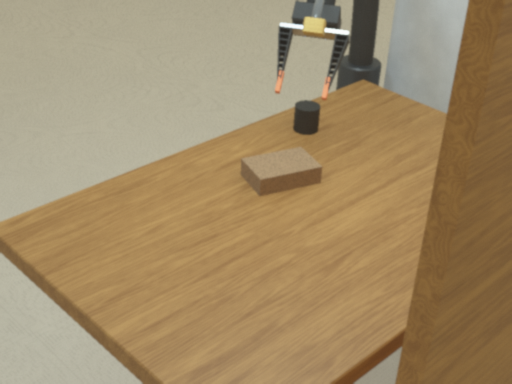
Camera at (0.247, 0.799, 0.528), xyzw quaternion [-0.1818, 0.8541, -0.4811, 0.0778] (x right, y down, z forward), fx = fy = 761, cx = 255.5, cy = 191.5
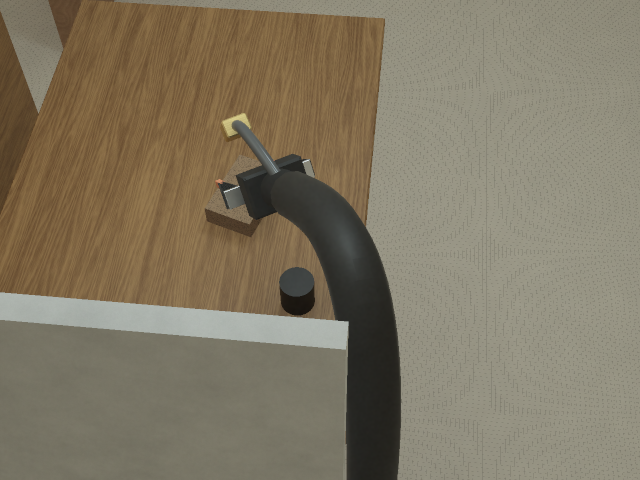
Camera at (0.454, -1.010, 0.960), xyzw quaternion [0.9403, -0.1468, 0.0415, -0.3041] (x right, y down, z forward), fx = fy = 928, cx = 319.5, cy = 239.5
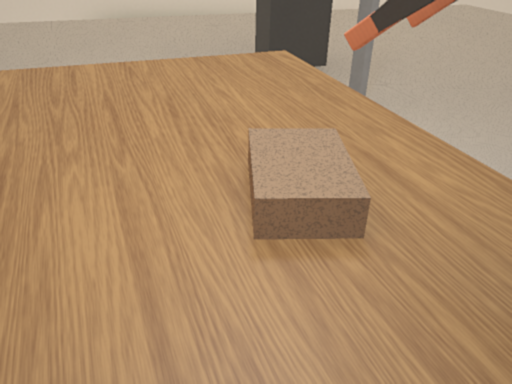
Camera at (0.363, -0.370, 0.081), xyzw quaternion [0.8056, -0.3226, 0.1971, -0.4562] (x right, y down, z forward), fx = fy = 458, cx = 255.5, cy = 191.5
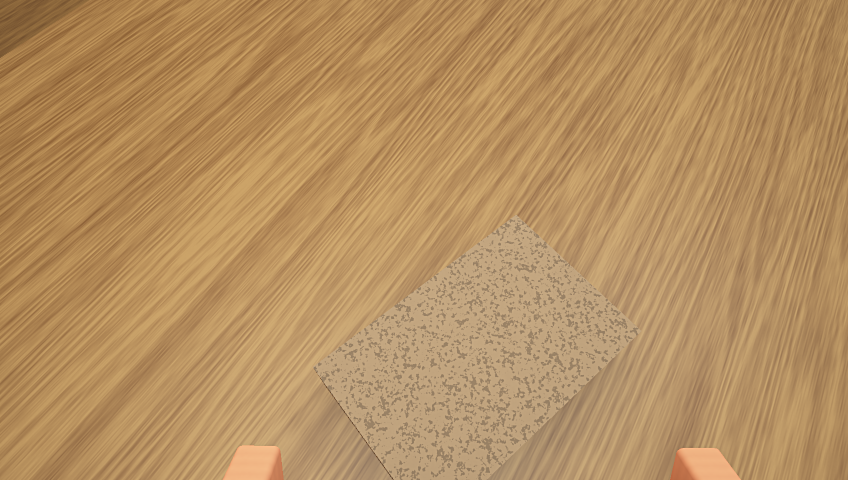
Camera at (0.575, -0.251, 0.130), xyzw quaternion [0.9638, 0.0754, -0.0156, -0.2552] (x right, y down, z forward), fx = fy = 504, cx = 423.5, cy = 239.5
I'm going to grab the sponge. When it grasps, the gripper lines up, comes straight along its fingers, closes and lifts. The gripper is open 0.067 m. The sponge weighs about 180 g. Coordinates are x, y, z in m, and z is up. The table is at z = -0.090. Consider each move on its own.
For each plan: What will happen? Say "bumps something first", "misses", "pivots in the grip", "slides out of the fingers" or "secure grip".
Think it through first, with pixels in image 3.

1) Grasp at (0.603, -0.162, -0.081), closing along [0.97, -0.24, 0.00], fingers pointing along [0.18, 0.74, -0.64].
Open fingertips: (246, 175) and (318, 157)
Their height above the table: 0.009 m
Way in: a finger hits the sponge at (262, 170).
Answer: bumps something first

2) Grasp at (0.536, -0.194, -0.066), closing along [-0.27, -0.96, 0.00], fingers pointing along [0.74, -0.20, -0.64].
Open fingertips: (228, 172) and (279, 221)
Their height above the table: 0.024 m
Way in: clear.
The fingers overlap it by 0.008 m from their tips.
They meet a corner or a slope.
That's too steep for friction to hold.
Answer: slides out of the fingers
